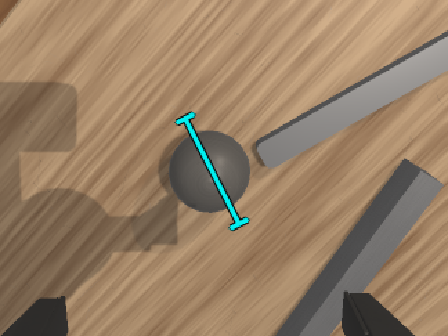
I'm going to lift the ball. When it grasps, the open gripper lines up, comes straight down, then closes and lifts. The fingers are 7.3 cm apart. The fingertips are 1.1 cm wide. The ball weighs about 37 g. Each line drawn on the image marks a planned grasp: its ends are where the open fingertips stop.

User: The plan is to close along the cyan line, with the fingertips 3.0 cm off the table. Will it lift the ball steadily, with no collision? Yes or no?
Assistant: Yes
